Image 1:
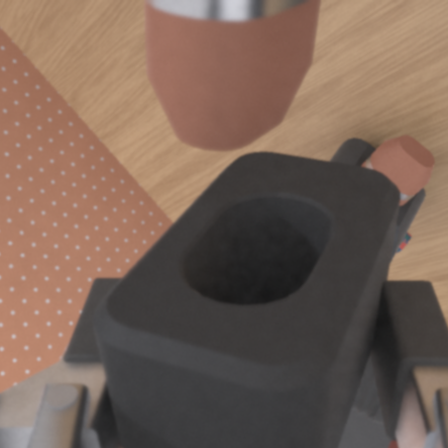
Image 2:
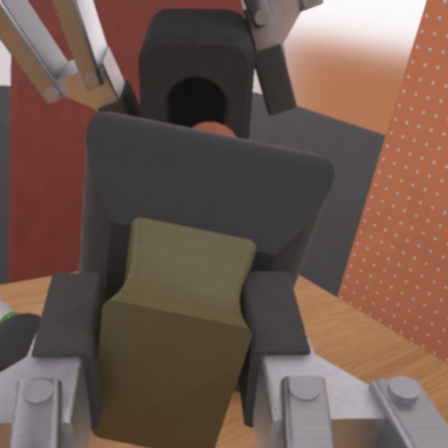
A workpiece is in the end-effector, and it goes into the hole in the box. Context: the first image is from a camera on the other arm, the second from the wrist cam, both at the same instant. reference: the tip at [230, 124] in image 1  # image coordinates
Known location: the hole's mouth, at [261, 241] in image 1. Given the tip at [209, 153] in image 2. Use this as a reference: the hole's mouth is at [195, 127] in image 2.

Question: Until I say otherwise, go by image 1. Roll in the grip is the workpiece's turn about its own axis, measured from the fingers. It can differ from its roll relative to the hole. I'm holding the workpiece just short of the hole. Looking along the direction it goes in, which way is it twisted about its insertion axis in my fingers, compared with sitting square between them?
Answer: Clockwise
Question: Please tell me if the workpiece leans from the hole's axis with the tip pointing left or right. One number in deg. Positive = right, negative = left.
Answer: -5.3
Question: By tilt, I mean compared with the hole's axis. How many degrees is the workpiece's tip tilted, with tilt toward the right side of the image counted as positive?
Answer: -5.3°
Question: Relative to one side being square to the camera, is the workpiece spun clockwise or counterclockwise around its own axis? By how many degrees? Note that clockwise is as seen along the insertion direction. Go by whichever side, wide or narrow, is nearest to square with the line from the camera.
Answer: Clockwise, 30.6°
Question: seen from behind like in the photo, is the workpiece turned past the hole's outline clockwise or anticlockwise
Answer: clockwise
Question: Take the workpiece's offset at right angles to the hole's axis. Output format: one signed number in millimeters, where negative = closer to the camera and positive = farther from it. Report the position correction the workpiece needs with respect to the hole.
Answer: -1.8
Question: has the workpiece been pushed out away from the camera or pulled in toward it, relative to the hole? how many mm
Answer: pushed out away from the camera, 1.8 mm
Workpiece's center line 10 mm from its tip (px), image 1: [235, 52]
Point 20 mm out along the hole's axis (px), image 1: [260, 122]
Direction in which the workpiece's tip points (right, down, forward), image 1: [-0.09, 0.78, 0.62]
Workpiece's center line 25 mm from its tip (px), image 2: [201, 197]
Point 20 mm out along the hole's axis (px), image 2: [194, 154]
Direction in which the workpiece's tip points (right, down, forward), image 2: [0.12, -0.63, 0.76]
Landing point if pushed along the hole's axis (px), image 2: [209, 127]
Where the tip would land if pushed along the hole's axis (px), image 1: [234, 235]
